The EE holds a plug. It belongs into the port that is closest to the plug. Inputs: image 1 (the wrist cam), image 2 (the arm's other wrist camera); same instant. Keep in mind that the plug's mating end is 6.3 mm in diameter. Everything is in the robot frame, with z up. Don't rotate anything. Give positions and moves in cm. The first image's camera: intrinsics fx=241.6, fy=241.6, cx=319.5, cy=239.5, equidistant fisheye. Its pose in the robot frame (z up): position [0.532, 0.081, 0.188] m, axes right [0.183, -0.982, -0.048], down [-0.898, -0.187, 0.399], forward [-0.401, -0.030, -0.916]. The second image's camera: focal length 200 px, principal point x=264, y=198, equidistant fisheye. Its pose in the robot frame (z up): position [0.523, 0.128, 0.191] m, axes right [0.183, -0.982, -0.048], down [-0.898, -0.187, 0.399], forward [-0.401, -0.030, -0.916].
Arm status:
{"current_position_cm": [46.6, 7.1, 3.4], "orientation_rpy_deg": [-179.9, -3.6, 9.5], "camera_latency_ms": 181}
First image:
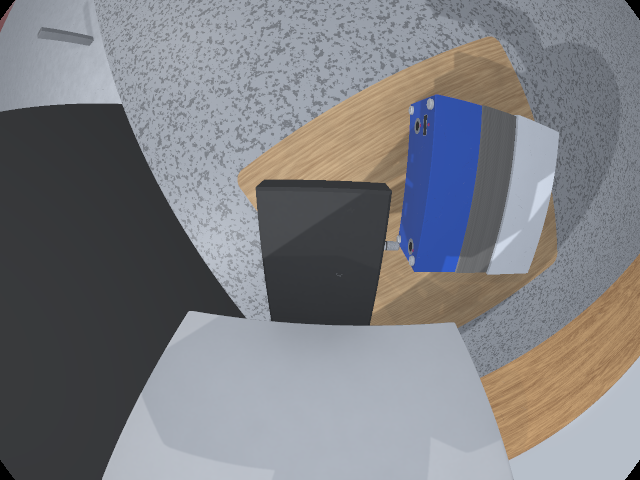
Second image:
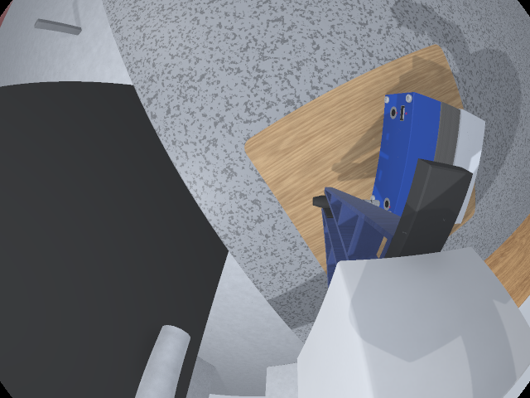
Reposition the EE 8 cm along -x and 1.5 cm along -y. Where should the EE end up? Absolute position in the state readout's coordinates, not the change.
[38.6, 5.6, 3.4]
